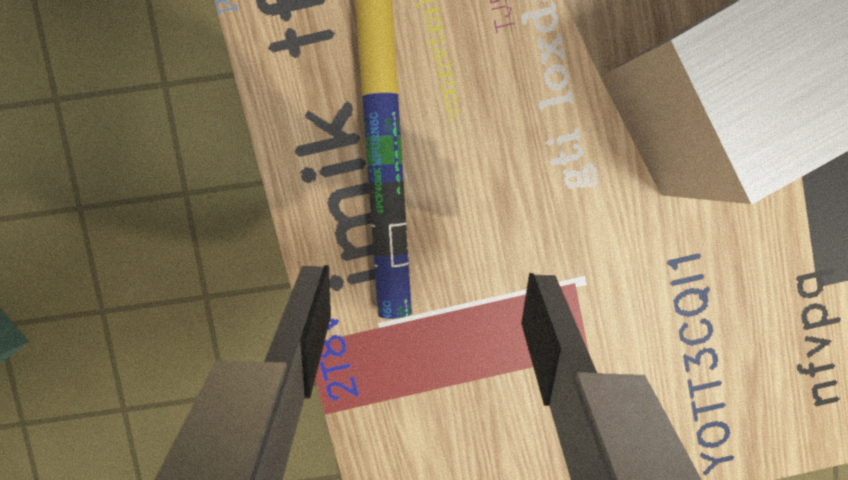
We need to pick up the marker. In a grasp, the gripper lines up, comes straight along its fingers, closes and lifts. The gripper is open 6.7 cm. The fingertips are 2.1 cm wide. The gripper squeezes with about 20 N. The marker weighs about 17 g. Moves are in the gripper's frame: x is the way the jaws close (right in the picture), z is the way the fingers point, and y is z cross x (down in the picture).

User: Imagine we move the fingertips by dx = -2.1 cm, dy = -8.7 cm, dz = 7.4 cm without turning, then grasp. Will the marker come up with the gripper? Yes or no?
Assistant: No

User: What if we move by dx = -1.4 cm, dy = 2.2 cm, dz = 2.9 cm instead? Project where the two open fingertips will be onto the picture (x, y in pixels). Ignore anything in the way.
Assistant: (307, 295) and (471, 301)

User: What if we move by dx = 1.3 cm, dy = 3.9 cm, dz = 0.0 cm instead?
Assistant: (368, 379) and (545, 384)

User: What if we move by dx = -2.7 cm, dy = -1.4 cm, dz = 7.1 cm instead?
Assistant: (292, 176) and (441, 182)
